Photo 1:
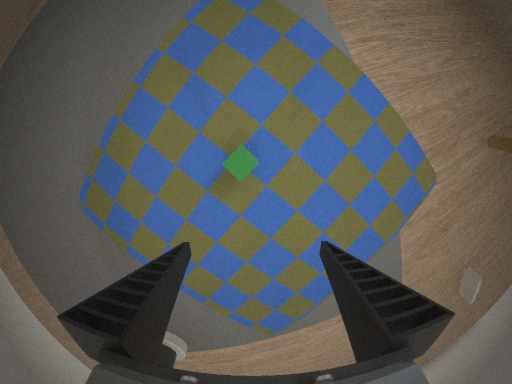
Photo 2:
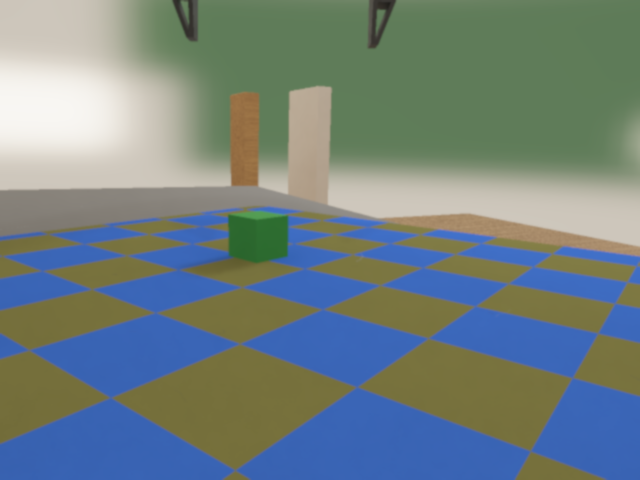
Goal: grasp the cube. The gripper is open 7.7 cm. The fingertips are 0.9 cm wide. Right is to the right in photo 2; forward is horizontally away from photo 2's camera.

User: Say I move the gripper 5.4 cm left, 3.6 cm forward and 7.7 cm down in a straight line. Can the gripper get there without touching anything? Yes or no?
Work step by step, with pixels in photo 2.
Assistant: Path of the gripper's tip: (283, 43) to (187, 202)
Height above the table: 10.6 cm to 2.9 cm
Nothing is in the way.
Answer: Yes
